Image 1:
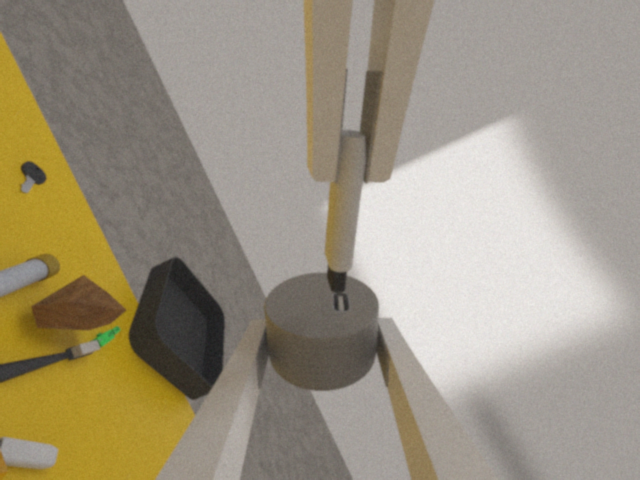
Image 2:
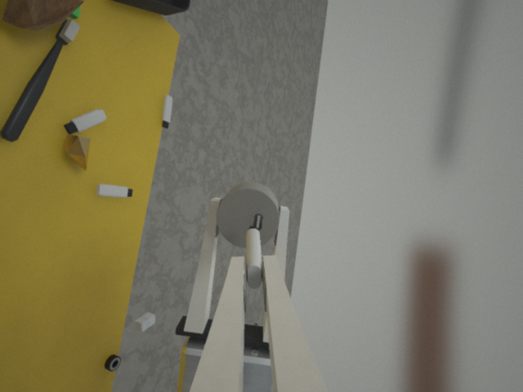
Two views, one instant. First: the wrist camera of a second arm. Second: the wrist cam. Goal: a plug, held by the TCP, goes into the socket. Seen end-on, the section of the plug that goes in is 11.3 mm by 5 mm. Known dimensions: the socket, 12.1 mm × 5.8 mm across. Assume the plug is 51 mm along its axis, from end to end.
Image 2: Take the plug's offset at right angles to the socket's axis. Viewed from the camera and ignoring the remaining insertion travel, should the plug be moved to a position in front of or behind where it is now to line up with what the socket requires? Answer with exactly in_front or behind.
in_front
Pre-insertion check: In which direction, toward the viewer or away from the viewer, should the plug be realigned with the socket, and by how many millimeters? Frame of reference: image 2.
Toward the viewer, 5 mm
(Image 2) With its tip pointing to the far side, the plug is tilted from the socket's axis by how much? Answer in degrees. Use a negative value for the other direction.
-2
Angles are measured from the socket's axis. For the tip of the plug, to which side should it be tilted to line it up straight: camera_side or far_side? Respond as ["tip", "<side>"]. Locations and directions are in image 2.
["tip", "far_side"]
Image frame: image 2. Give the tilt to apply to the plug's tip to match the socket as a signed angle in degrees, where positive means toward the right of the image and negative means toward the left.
+5°
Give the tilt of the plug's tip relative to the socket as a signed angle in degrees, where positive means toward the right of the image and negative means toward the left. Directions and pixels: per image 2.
-5°
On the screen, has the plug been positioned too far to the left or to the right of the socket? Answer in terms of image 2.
It has been positioned too far to the left.
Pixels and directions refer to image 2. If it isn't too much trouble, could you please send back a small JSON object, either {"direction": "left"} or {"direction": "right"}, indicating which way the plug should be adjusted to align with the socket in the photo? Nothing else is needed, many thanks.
{"direction": "right"}
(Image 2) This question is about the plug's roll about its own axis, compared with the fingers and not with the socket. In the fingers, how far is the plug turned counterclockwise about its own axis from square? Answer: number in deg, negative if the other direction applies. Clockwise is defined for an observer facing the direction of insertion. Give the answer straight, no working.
0
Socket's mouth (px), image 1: (341, 301)
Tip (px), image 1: (335, 283)
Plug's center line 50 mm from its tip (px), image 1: (350, 136)
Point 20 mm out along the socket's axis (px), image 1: (341, 254)
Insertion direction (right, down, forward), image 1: [0.02, 0.91, 0.42]
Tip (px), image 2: (253, 233)
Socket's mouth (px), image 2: (258, 222)
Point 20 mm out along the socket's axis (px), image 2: (256, 232)
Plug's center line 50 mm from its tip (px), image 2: (254, 276)
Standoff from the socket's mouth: 11 mm
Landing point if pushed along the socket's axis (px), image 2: (254, 227)
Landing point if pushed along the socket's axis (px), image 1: (335, 309)
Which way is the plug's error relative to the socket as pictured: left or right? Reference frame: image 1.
Left
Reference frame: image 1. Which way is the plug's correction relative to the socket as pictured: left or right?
Right
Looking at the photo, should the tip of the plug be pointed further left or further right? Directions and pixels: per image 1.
It should be pointed further right.
